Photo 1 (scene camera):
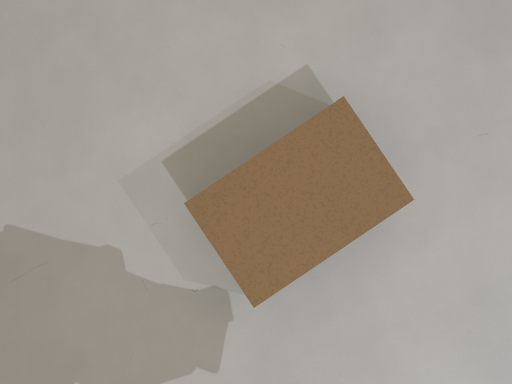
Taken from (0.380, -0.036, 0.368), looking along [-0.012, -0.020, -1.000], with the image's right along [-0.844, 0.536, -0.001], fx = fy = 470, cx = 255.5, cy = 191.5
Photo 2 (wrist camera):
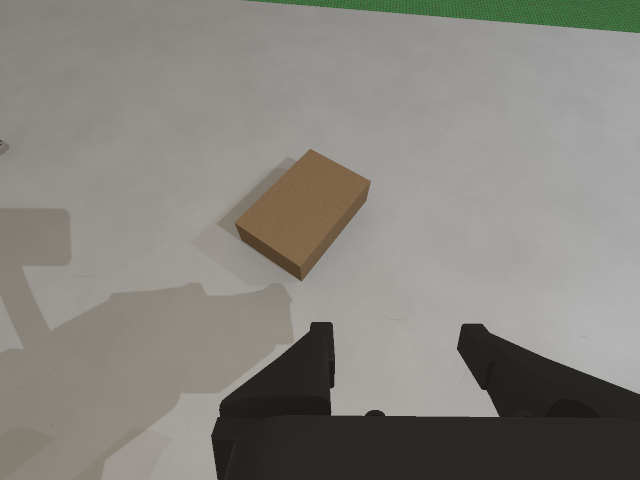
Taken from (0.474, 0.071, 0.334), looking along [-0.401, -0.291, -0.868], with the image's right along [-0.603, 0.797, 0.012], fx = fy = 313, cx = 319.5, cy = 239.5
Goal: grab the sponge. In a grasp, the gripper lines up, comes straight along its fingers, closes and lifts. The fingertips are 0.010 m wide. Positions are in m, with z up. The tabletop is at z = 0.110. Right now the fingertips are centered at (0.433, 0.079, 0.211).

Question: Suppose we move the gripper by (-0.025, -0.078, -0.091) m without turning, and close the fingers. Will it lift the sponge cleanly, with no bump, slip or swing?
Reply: No.

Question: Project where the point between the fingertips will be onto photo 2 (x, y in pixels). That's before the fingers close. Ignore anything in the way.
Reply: (294, 271)
